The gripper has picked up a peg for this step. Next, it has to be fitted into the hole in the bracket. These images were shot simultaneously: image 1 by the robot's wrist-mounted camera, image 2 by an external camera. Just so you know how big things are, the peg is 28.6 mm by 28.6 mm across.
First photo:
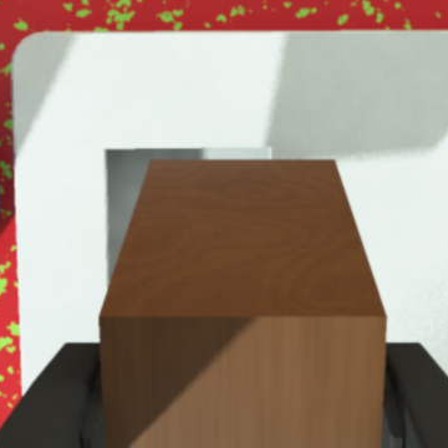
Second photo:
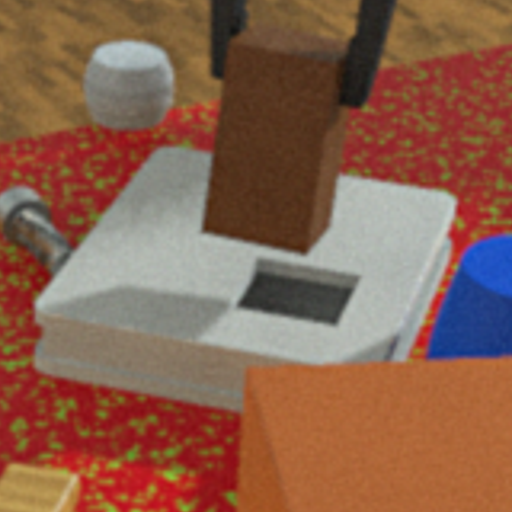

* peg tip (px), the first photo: [242, 244]
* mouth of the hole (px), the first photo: [188, 230]
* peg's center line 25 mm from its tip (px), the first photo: [242, 319]
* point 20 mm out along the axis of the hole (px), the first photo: [187, 256]
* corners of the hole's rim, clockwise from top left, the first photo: [103, 148], [271, 147], [271, 309], [107, 312]
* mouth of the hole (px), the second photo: [295, 290]
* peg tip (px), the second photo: [266, 230]
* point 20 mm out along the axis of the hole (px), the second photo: [300, 224]
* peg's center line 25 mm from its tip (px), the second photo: [280, 140]
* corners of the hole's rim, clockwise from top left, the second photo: [257, 257], [362, 275], [336, 326], [227, 306]
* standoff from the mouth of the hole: 17.1 mm
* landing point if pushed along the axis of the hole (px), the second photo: [262, 286]
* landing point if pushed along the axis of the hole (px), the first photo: [238, 223]
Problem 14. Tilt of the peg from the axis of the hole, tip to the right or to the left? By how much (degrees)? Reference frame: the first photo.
3° right
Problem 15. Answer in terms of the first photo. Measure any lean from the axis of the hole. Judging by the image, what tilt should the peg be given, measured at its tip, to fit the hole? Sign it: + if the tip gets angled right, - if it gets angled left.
-3°
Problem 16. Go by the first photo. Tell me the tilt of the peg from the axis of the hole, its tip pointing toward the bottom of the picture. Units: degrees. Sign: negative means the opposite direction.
-10
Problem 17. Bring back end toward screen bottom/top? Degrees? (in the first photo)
Toward screen top, 10°
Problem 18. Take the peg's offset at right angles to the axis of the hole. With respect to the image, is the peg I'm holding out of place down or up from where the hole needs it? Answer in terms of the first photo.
up
